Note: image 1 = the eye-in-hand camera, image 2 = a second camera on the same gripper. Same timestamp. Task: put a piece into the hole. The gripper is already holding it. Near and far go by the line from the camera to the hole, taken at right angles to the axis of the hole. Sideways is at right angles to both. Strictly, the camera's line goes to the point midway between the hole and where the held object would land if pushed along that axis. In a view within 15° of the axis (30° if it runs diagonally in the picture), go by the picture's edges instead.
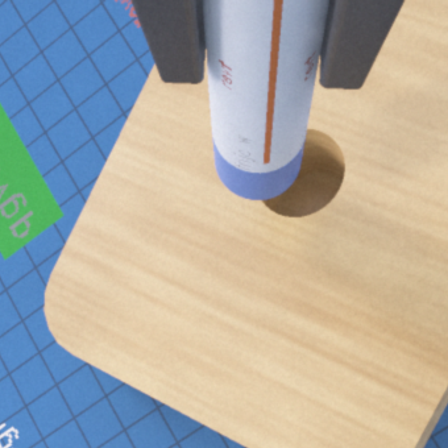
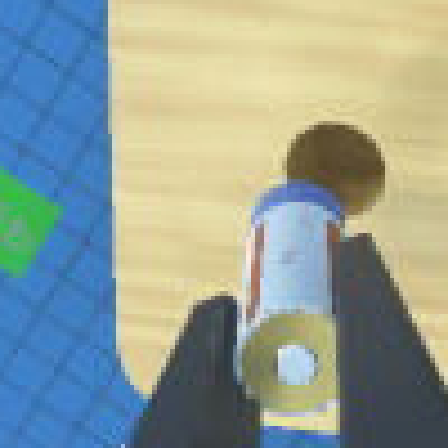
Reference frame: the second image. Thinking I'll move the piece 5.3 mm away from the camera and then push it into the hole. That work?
Not yet. That move goes the wrong way. Tilt the piece's tail end 9.4 degrees left and 11.8 degrees away from the camera, pivoting on its tip. Shift the piece 5.3 mm toward the camera. Then slide it straight in.
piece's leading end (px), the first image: (257,159)
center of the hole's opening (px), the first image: (299,173)
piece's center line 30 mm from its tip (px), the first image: (263,47)
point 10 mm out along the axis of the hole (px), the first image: (288,146)
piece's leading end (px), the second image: (297,225)
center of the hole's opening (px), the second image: (335,171)
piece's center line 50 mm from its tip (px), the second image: (296,362)
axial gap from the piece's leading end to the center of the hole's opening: 11.9 mm
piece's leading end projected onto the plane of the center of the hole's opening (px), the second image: (316,195)
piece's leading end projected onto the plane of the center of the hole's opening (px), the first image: (273,189)
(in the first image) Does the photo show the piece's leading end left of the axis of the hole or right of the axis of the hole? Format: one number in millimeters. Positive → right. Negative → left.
-5.4
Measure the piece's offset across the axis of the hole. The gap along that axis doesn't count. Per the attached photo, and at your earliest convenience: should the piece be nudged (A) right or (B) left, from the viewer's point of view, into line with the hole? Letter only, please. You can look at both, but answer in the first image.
A
